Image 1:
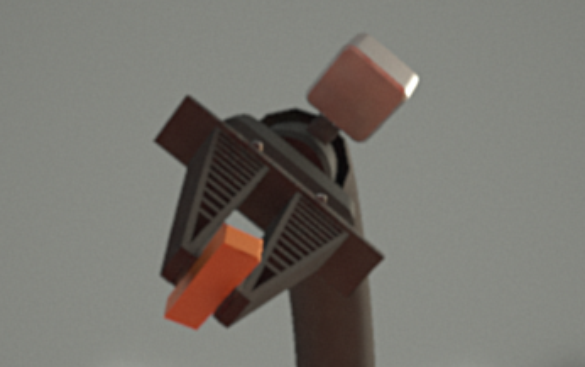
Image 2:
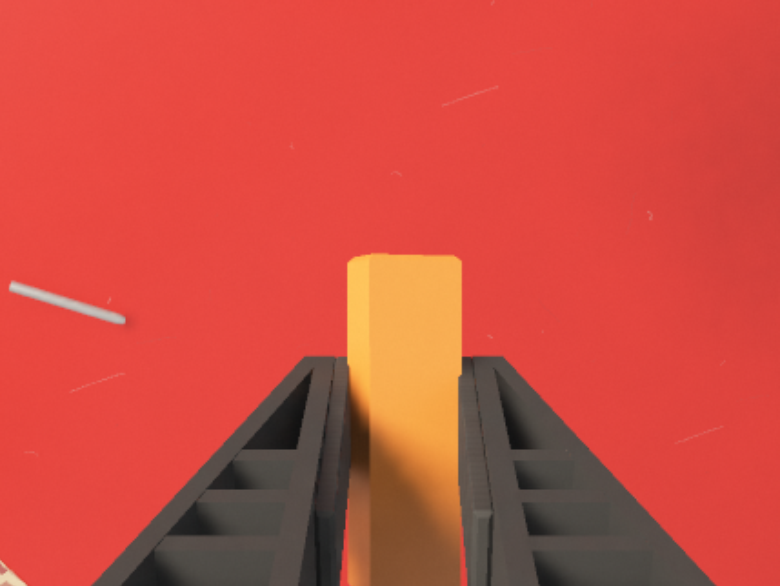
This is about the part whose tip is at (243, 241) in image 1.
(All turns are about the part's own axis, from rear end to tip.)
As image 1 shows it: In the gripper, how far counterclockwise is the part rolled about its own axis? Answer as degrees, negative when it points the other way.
+21
